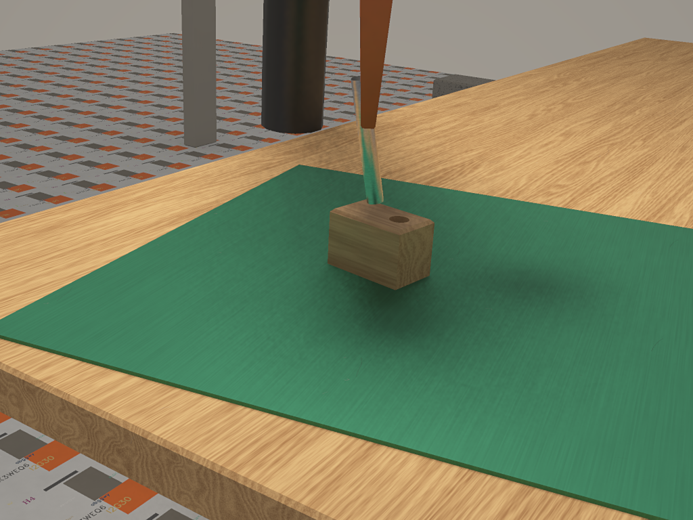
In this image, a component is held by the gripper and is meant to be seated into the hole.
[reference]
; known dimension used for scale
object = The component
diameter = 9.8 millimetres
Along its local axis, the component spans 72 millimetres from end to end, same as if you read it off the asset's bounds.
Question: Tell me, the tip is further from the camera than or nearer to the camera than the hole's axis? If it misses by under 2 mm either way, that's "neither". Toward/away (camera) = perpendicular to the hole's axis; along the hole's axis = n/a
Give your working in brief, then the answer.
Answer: Tip at (375, 201), hole at (399, 219)
Gap along the axis ≈ 7.9 mm
Pushed straight in, it lands at (374, 214)
Its miss has a component of 3.4 px further from the camera
Scale that way ≈ 0.55 px/mm
Offset = 3.4 / 0.55 = 6.2 mm
Answer: further
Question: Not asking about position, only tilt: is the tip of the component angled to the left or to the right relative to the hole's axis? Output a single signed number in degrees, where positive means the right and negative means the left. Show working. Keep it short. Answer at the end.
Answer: Tip at (375, 201)
50 mm back along its center line: (364, 117)
If it were straight, that would be at (380, 115)
The difference has a component of 15.8 px to the left
At about 1.81 px/mm, that's 15.8 / 1.81 = 8.7 mm
Its rear end leans asin(8.7 / 50) = 10° that way, so its tip points to the right
Answer: 10
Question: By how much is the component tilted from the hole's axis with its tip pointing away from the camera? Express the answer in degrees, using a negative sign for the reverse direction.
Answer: 5
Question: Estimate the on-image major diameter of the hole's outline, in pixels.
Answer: 21 px
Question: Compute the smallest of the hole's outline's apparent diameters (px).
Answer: 7 px
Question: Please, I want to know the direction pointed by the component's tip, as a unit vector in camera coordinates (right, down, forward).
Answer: [0.13, 0.89, 0.44]
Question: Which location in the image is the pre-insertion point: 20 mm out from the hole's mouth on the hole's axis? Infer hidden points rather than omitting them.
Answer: (401, 185)
